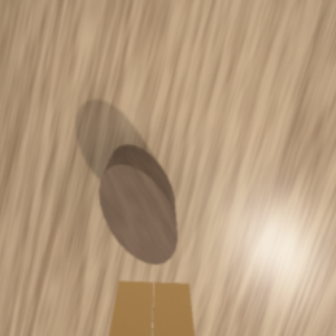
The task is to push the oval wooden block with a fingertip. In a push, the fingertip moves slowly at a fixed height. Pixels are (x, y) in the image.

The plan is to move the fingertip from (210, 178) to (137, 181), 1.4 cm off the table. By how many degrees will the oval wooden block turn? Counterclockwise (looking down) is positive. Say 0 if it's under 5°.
30

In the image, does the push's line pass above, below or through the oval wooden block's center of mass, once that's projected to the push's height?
Above it
